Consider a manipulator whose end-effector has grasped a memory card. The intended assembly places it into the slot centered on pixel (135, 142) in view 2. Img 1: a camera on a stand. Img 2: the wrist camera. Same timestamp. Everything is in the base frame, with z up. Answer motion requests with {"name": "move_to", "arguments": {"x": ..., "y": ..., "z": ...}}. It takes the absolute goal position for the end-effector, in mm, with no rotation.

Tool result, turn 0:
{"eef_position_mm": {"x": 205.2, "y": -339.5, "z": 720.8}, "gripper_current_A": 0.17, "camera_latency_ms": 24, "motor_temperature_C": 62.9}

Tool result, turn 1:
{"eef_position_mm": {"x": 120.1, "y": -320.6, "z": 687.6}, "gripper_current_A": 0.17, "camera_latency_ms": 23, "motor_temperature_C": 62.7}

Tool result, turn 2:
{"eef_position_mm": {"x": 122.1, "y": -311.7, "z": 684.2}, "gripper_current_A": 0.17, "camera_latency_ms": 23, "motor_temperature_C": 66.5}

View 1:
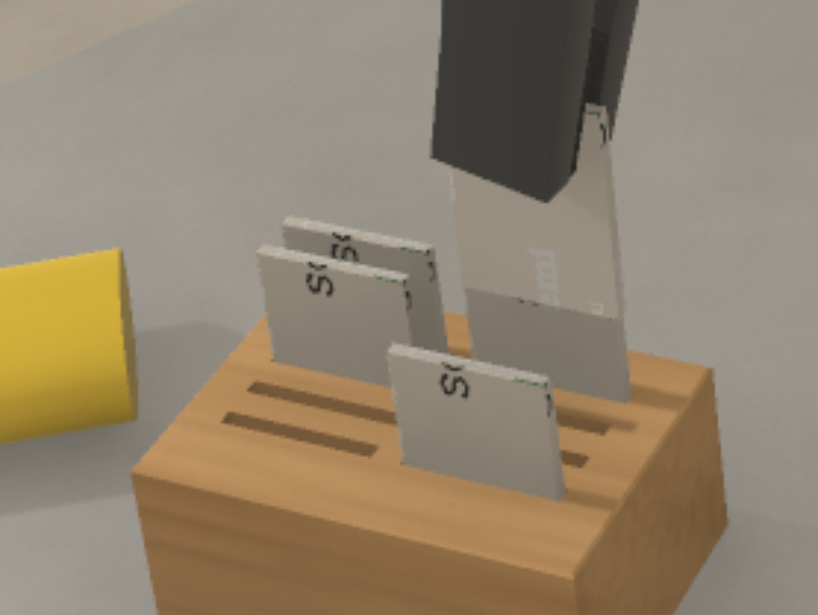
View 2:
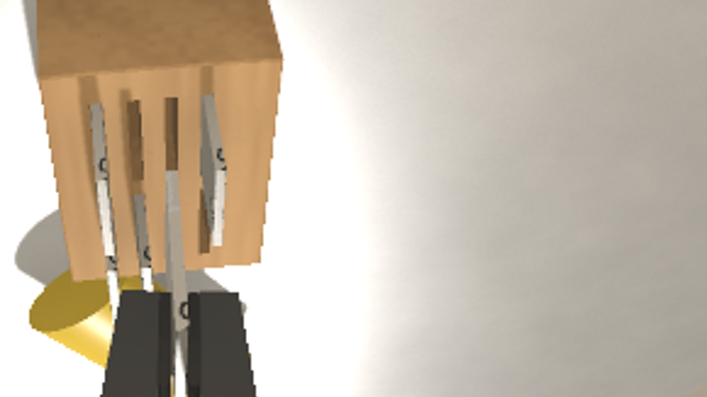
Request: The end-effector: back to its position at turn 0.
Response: {"name": "move_to", "arguments": {"x": 205.2, "y": -339.5, "z": 720.8}}
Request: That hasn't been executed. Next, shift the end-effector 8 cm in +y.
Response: {"name": "move_to", "arguments": {"x": 122.1, "y": -231.7, "z": 684.2}}
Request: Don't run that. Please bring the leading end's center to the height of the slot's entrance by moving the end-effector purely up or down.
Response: {"name": "move_to", "arguments": {"x": 122.1, "y": -311.7, "z": 659.8}}
